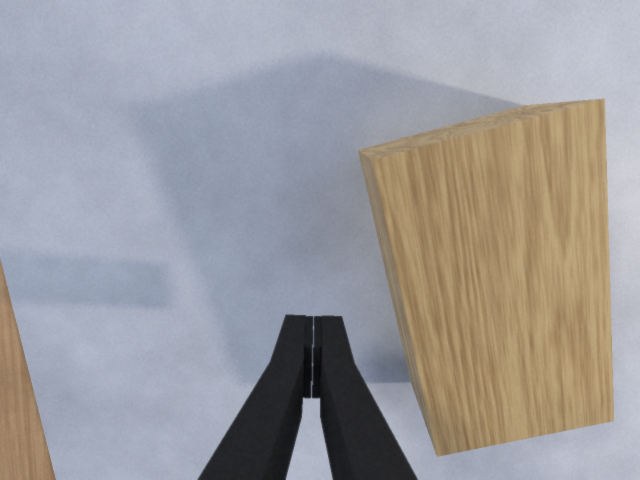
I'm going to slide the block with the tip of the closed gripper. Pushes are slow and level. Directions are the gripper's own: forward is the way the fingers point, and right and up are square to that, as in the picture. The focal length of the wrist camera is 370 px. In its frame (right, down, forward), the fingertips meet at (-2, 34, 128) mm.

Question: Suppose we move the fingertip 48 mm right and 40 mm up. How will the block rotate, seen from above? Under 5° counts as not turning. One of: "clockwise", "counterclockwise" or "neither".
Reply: clockwise
